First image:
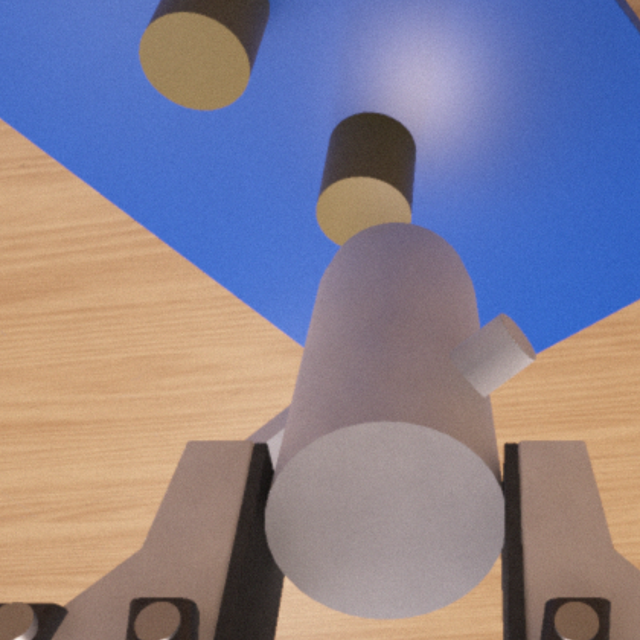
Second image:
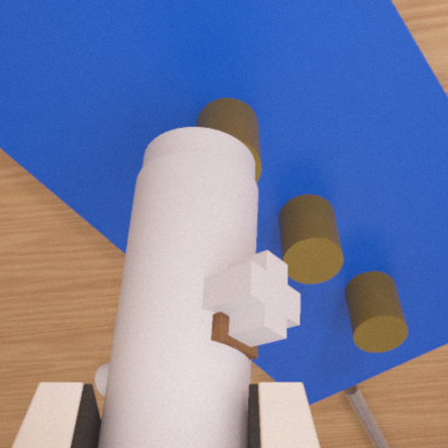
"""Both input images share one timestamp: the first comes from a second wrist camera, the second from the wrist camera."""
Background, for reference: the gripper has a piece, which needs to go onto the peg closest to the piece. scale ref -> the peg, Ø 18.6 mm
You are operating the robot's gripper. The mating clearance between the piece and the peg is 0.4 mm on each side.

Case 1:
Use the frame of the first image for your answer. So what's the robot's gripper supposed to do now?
Swing the piece's tail end 20° away from the viewer, pivoting on its leading end. Shift the piece 8.0 mm to the left and 7.6 mm toward the viewer. Then push it straight on.
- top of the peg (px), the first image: [363, 216]
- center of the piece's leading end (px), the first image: [397, 289]
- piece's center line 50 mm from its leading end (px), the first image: [391, 423]
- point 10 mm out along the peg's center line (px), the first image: [359, 249]
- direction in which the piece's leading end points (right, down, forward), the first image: [-0.05, -0.42, 0.91]
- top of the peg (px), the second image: [227, 169]
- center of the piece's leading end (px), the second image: [199, 164]
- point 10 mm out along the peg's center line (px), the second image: [227, 190]
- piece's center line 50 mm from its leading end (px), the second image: [182, 353]
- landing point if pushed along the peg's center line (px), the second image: [201, 140]
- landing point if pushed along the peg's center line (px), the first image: [400, 250]
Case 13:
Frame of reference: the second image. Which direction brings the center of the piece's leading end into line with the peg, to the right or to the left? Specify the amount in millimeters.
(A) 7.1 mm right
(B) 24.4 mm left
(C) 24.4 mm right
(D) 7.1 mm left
A
